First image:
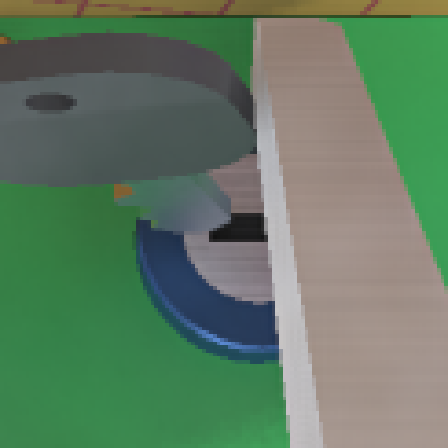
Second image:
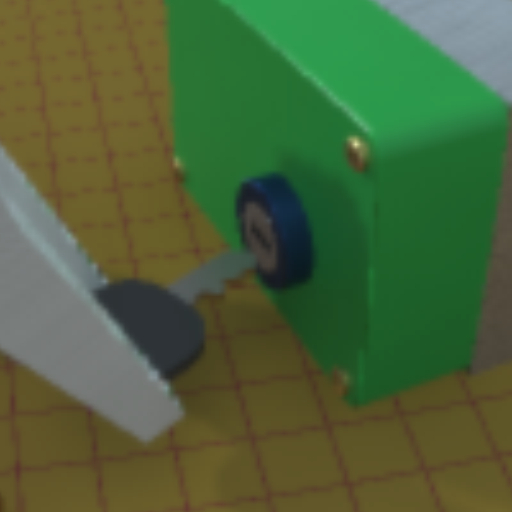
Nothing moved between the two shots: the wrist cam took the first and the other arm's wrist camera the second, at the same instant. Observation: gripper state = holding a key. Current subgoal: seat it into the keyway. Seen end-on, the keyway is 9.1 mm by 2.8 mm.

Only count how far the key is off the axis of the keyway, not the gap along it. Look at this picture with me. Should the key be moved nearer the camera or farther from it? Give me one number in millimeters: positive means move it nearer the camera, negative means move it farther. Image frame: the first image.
-3 mm

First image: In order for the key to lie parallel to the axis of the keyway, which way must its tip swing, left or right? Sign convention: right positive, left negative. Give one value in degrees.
-19

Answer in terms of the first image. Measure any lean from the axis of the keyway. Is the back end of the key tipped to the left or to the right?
left
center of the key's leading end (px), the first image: [196, 221]
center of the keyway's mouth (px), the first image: [256, 227]
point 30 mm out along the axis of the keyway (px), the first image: [289, 130]
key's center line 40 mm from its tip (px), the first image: [46, 79]
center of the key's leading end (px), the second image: [251, 257]
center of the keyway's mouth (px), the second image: [260, 236]
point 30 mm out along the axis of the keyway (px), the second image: [117, 278]
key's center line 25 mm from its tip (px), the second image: [153, 320]
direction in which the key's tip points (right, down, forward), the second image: [0.80, -0.43, 0.41]
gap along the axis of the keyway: 5 mm
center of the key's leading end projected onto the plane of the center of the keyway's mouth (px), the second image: [274, 250]
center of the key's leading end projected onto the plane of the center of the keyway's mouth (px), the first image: [193, 234]

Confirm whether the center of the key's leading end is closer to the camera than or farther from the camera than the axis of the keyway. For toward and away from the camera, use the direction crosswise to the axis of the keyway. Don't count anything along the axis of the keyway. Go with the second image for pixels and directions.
closer

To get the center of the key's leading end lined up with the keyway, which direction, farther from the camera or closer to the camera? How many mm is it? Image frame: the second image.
farther, 5 mm
